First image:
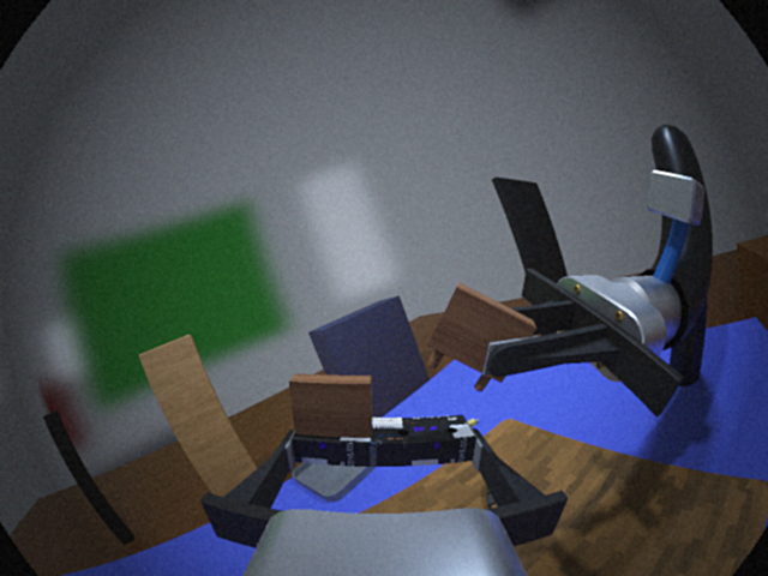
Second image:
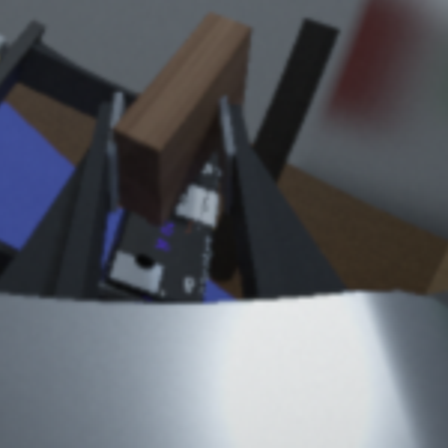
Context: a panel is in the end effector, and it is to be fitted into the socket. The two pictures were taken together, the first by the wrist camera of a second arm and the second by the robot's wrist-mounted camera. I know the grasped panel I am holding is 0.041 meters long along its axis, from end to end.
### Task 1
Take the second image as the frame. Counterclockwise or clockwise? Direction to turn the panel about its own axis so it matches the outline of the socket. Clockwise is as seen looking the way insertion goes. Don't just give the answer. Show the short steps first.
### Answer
Across its leading end, its midline runs from [175, 176] to [193, 184]
Matched to the socket, that would run from [174, 179] to [194, 182]
So it's rolled about 19° clockwise
Answer: Counterclockwise
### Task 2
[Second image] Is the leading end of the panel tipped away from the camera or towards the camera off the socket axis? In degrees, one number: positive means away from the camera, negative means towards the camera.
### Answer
24
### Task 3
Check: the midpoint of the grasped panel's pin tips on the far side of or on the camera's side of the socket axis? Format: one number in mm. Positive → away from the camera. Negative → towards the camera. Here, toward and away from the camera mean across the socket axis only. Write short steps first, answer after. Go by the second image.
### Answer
The second image: leading end at [184, 180], socket at [152, 233]
The first image: leading end at [455, 377], socket at [428, 431]
Let g be the gap along the axis, d the offset away from the second image's camera, and s the offset to the right in the second image
s ≈ 0.9 mm
In the second image it looks 15.2 mm out along the axis: 0.76 g + 0.65 d = 15.2
In the first image it looks 11.6 mm across the axis (right is positive): -1.0 d - 0.03 s = 11.6
Solving: g = 29.9 mm, d = -11.6 mm
Answer: -11.6
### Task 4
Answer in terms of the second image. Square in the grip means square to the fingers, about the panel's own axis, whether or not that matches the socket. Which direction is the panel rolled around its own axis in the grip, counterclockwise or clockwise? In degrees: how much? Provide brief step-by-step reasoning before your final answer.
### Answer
Across its leading end, its midline runs from [175, 176] to [193, 184]
Square in the fingers, that would run from [173, 180] to [194, 180]
So it's rolled about 30° clockwise
Answer: 30° clockwise
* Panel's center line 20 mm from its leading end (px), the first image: [475, 343]
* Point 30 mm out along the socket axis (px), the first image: [430, 378]
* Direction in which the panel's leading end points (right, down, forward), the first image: [-0.36, 0.87, 0.34]
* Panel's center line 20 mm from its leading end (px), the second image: [185, 133]
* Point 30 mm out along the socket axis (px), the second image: [192, 156]
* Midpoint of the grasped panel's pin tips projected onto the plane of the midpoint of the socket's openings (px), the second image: [142, 258]
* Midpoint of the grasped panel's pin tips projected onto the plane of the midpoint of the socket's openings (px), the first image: [450, 431]
